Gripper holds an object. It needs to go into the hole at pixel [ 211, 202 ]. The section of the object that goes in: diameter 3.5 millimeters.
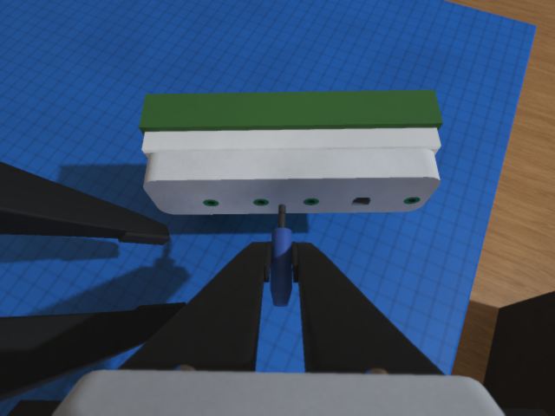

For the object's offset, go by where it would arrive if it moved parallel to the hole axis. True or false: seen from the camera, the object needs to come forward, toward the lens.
False
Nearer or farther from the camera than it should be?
nearer
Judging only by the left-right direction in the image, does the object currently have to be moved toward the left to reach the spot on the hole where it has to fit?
Yes
